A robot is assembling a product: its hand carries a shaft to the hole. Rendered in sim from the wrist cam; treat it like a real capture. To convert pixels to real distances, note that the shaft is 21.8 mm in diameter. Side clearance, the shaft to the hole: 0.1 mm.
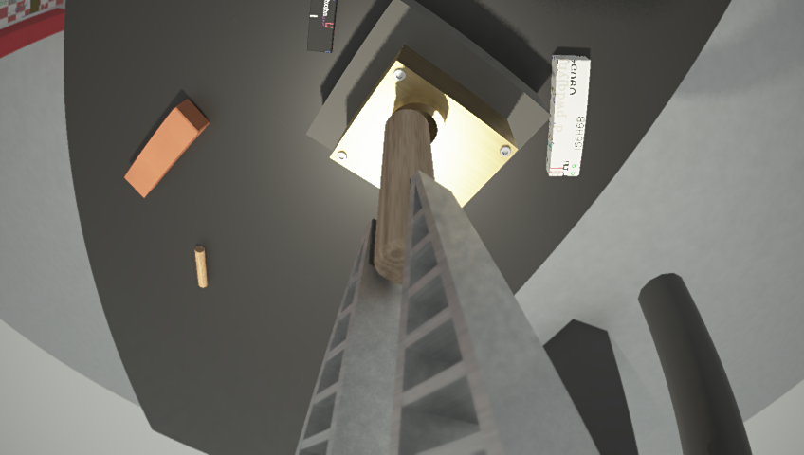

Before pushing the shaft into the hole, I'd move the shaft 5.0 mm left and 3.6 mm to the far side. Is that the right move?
No. That move goes the wrong way. Tilt the shaft's rear end 6° left and 4° to the near side, pivoting on its tip. Move the shaft 5.0 mm right and 3.6 mm to the far side. Then push it straight in.
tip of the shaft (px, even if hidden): (406, 127)
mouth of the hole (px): (416, 129)
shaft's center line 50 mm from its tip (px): (407, 187)
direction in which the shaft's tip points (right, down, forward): [0.00, -0.67, 0.74]
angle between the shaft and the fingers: 0°
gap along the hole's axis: 7.7 mm
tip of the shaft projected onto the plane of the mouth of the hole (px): (408, 121)
